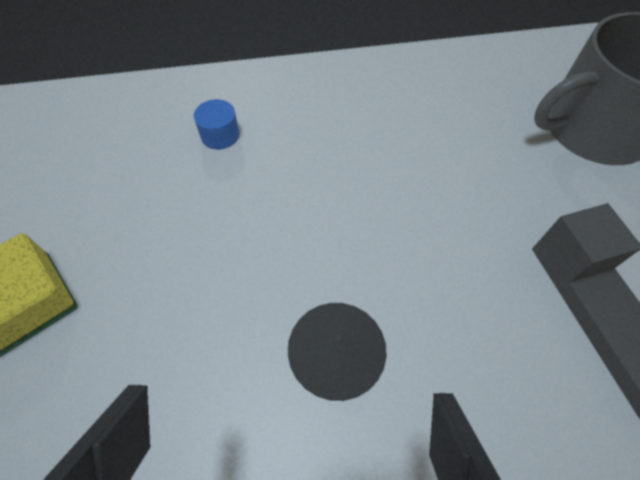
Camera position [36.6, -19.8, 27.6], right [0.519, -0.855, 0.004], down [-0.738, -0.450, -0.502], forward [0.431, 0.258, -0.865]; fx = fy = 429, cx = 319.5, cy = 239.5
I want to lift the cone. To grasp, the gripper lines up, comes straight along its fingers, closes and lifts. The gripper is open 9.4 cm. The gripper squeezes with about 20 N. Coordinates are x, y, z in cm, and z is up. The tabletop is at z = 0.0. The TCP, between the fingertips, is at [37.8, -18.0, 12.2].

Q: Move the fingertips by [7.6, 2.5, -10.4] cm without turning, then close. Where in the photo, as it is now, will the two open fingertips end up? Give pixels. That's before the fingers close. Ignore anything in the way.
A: [258, 309] and [406, 313]

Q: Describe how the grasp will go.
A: It slips out of the fingers as they lift.
